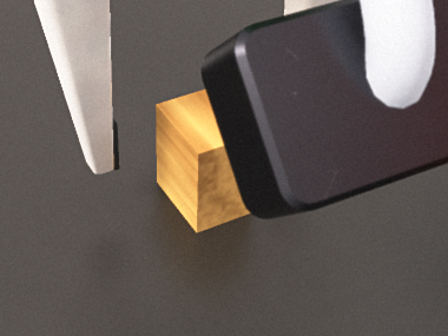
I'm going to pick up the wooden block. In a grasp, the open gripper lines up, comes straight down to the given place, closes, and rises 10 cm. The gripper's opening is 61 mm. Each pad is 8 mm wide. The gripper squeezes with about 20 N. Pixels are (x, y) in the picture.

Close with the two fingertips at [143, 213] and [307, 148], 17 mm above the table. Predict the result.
It's held firmly, and lifts cleanly.
